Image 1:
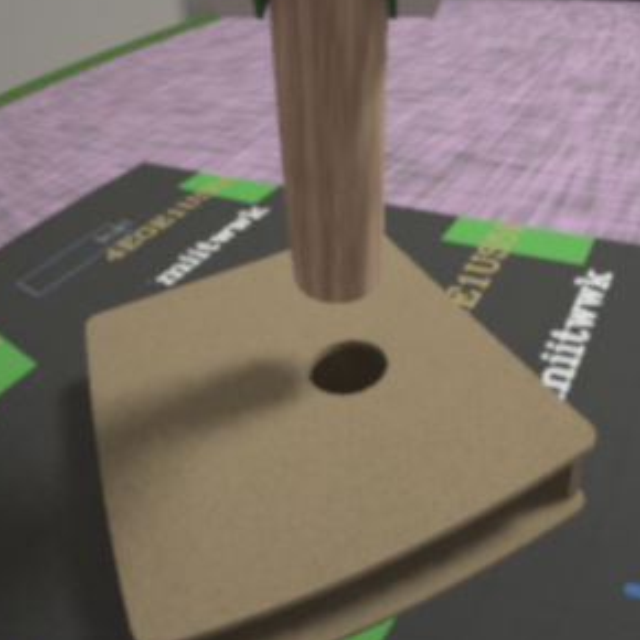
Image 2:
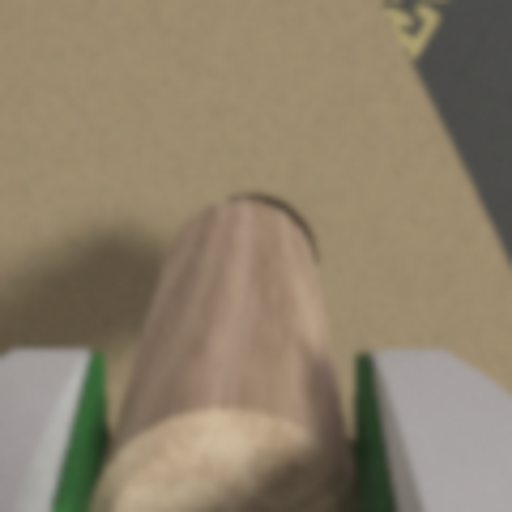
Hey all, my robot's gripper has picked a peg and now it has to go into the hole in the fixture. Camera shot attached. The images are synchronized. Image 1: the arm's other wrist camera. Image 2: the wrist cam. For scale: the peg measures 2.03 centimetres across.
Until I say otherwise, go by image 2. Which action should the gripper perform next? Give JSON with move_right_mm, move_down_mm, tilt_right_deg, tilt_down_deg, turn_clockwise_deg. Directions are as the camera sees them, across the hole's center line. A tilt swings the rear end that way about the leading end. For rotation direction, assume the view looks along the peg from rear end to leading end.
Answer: {"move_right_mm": -2.3, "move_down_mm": -0.1, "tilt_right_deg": -8, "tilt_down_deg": -11, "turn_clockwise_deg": 0}
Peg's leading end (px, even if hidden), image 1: (338, 275)
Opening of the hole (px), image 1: (347, 366)
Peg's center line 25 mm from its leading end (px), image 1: (334, 188)
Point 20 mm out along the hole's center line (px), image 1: (334, 305)
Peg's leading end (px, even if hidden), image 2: (240, 269)
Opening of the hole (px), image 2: (252, 258)
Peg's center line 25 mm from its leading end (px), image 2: (237, 321)
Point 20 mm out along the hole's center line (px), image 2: (233, 265)
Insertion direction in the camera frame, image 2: [0.13, -0.08, 0.99]
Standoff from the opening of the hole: 28.5 mm
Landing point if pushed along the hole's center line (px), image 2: (266, 259)
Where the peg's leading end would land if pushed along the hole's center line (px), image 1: (356, 366)
